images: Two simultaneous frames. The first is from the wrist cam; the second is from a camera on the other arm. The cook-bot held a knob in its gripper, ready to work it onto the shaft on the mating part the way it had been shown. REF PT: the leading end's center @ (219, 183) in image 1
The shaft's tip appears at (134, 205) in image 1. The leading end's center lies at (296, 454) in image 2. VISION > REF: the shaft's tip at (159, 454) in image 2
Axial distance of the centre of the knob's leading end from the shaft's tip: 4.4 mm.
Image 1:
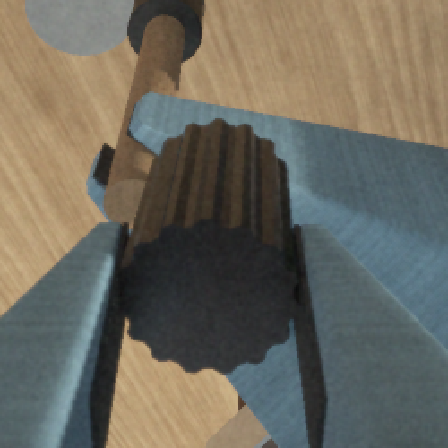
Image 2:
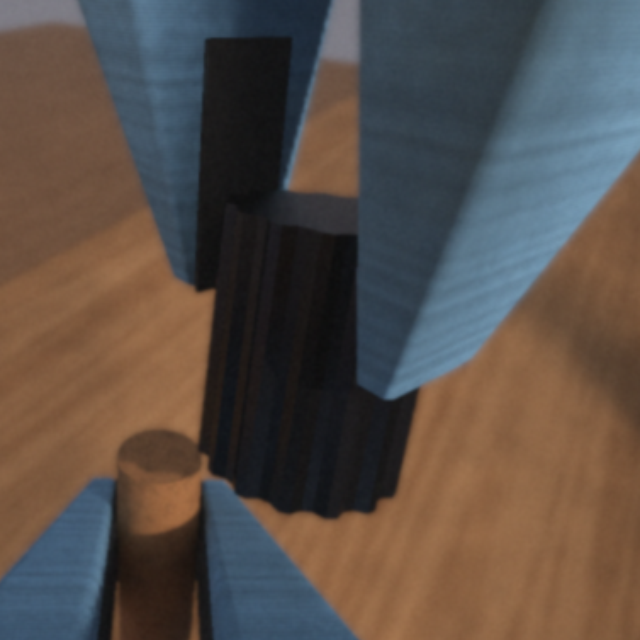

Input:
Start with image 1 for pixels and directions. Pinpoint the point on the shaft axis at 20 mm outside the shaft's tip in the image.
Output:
(113, 324)
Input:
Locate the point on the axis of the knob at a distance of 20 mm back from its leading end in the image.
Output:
(208, 288)
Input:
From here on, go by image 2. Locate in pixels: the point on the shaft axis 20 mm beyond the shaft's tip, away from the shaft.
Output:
(163, 263)
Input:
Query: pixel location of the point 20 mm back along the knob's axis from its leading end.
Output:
(333, 231)
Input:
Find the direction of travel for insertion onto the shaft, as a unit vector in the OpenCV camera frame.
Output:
[-0.02, 0.91, 0.40]
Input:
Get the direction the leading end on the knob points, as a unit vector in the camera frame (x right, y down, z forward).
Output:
[-0.09, 0.95, 0.30]
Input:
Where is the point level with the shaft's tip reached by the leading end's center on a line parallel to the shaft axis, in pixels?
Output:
(291, 494)
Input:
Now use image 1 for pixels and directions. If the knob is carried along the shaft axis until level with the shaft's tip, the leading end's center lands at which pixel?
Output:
(219, 162)
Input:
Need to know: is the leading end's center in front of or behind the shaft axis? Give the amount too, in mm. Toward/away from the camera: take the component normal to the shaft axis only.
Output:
in front, 7.7 mm
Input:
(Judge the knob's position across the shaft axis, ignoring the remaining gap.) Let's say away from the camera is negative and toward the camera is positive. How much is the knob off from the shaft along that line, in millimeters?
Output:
+7.7 mm
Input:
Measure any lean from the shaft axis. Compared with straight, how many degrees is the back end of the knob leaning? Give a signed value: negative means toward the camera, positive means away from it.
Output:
-6°
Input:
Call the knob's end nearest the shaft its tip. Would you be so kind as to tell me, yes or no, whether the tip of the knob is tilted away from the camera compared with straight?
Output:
Yes
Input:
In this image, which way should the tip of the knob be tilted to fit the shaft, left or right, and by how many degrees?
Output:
Left, 4 degrees
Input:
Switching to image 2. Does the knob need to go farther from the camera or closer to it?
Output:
Farther from the camera, by 3.7 mm.
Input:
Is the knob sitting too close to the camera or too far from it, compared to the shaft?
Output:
Too close
